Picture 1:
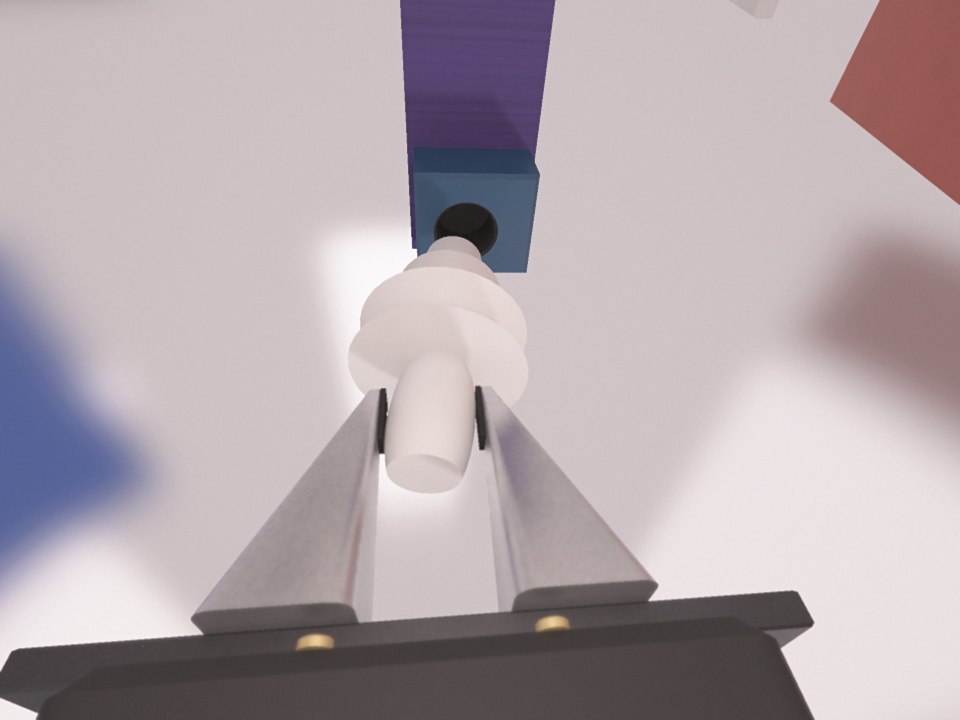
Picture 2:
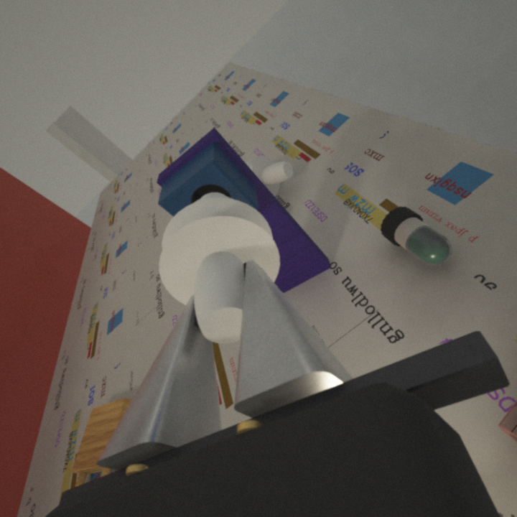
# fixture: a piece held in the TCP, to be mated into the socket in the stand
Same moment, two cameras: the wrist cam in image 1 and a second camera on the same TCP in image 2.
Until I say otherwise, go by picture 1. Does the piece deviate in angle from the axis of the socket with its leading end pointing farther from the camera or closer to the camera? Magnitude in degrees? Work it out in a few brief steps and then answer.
If it were straight, the piece would be seen about 32° from end-on
It's seen about 35° from end-on
Its back end leans 35 - 32 = 3° farther from the camera, so its leading end points closer to the camera
So: 3° closer

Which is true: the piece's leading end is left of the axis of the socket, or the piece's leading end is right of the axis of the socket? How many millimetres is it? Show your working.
Leading end at (454, 259), socket at (465, 232)
Gap along the axis ≈ 13.1 mm
Pushed straight in, it lands at (452, 239)
Its miss has a component of 14.4 px left
Scale that way ≈ 2.8 px/mm
Offset = 14.4 / 2.8 = 5.1 mm
So: 5.1 mm left

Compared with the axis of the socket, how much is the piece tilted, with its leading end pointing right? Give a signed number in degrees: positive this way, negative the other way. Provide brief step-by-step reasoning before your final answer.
Leading end at (454, 259)
50 mm back along its center line: (439, 367)
If it were straight, that would be at (463, 360)
The difference has a component of 25.4 px left
At about 3.75 px/mm, that's 25.4 / 3.75 = 6.8 mm
Its back end leans asin(6.8 / 50) = 8° that way, so its leading end points right
So: +8

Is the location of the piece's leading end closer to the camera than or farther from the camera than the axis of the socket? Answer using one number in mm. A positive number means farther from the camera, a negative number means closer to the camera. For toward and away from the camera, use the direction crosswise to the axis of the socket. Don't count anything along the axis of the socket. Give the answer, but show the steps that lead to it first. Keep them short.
Picture 1: leading end at (454, 259), socket at (465, 232)
Picture 2: leading end at (214, 208), socket at (211, 202)
Let g be the gap along the axis, d the offset away from picture 1's camera, and s the offset to the right in picture 1
s ≈ -5.1 mm
In picture 1 it looks 8.0 mm out along the axis: 0.49 g + 0.87 d + 0.03 s = 8.0
In picture 2 it looks 2.9 mm out along the axis: 0.55 g - 0.52 d + 0.65 s = 2.9
Solving: g = 13.2 mm, d = 2.0 mm
So: +2.0
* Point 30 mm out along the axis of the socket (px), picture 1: (472, 280)
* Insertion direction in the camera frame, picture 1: [-0.09, -0.69, 0.72]
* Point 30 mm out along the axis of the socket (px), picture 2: (210, 236)
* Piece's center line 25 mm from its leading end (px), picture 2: (217, 232)
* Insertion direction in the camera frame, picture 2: [-0.09, -0.69, 0.72]
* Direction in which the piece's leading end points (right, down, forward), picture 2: [-0.16, -0.59, 0.80]
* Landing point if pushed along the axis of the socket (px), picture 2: (214, 194)

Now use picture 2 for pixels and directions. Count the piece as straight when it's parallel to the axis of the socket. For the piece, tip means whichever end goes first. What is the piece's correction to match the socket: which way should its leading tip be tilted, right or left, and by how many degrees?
Right, 3 degrees

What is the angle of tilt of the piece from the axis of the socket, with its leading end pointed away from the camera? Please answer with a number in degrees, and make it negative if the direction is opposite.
+7

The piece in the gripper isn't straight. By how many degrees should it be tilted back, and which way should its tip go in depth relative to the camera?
7°, tip toward the camera
